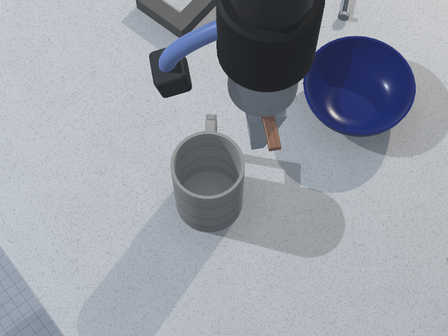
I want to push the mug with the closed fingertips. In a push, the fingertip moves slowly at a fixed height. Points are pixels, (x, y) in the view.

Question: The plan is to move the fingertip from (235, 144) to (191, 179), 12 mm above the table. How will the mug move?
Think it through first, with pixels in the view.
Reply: In the view, it goes mostly left.
The center of mass is at (208, 180). Projected to the push's height, it's at (209, 191).
The push's line passes above the center of mass.
Pushing left, above the center of mass, turns it counterclockwise.
Answer: It slides, and turns counterclockwise by about 50° (seen from above).
